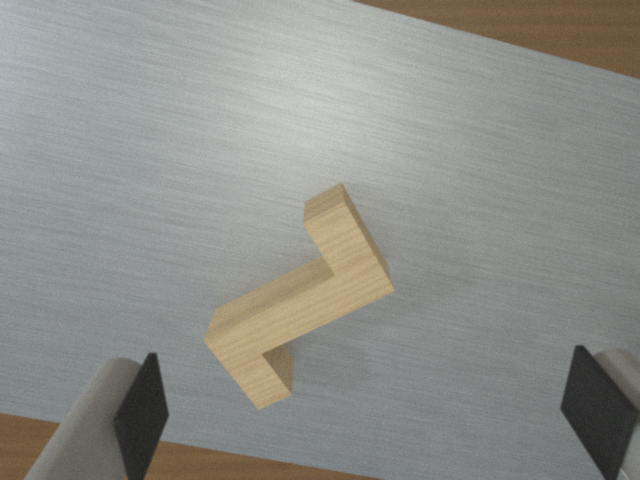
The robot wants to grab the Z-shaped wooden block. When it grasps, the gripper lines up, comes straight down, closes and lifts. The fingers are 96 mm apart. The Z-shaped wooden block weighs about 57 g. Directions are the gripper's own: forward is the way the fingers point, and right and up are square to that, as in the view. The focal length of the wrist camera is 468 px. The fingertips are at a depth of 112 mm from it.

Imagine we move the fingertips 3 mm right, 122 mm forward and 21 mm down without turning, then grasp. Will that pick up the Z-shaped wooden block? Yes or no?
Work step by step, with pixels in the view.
Open fingertips: [252, 248] and [446, 244]
Their height above the table: 11 mm
Way in: clear.
The fingers overlap it by 18 mm from their tips.
Width at the pads: 33 mm
Once gripped, the pads press on it about 10° from head-on.
Weight: about 57 g
Center of mass: [298, 300], 39 mm horizontally from the middle of where it's gripped
The pads can hold that.
Answer: Yes
